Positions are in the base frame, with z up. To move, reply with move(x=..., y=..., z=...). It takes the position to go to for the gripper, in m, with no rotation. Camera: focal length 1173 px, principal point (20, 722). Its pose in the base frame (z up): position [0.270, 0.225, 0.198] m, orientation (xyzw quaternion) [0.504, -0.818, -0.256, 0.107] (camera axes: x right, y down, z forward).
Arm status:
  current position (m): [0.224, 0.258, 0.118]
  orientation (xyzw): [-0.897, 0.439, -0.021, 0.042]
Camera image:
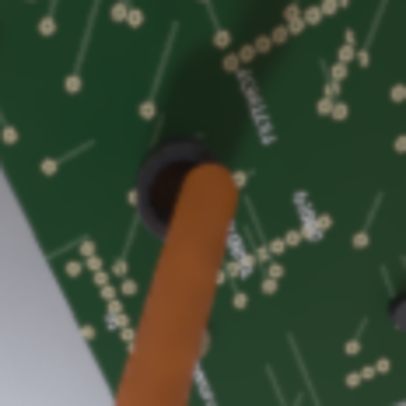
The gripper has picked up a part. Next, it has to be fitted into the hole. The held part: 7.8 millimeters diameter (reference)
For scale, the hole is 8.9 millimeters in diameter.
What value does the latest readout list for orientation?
[-0.897, 0.439, -0.021, 0.042]
